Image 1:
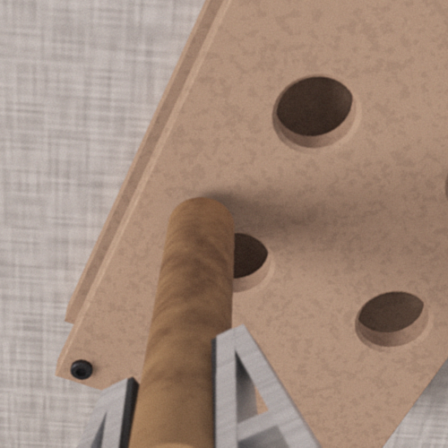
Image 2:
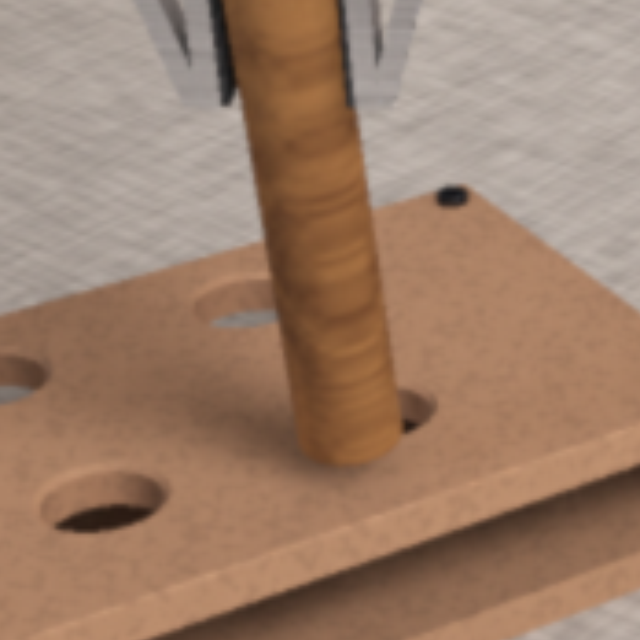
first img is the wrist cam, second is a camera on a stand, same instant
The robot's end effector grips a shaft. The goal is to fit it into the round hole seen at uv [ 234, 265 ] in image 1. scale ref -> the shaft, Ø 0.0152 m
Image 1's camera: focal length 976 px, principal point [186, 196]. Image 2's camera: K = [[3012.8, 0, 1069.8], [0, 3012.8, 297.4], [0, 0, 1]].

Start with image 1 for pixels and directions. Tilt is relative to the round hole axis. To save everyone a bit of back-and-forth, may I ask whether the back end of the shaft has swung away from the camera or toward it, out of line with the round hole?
Toward

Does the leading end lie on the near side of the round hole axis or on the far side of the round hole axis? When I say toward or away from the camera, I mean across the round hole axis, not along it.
near side

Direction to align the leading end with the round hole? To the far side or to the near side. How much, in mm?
far side, 14.5 mm

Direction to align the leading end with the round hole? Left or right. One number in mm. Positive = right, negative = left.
7.3

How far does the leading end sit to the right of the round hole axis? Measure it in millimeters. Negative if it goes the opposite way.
-7.3

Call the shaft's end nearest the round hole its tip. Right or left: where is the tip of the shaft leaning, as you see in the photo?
right
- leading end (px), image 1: [201, 227]
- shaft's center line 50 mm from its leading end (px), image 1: [189, 347]
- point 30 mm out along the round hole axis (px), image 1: [239, 347]
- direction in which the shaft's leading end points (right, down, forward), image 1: [0.06, -0.40, 0.91]
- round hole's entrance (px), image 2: [373, 408]
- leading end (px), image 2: [350, 433]
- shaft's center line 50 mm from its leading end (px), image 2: [306, 151]
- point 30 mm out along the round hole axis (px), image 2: [357, 234]
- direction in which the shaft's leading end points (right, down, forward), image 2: [-0.02, 0.81, 0.59]
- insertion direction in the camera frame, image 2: [-0.03, 0.88, 0.47]
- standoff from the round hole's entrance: 5.2 mm
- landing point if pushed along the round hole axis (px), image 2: [353, 463]
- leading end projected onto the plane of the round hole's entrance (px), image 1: [201, 215]
